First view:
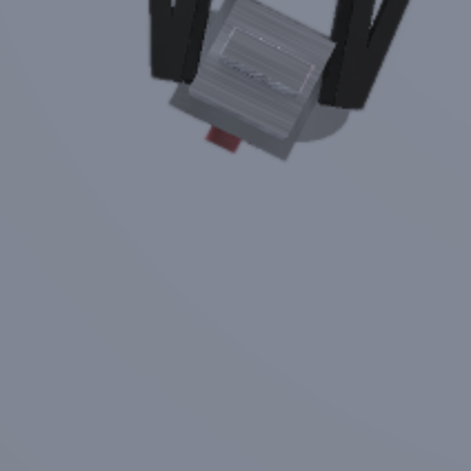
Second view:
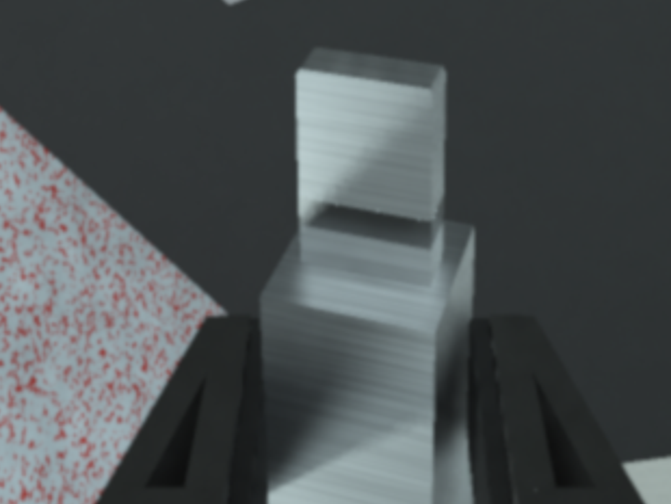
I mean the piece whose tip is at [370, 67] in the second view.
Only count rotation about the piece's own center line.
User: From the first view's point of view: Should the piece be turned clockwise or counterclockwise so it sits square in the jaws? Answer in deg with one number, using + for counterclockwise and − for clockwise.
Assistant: +17.1

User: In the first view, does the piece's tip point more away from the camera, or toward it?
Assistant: toward

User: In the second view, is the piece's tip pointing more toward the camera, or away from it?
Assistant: toward
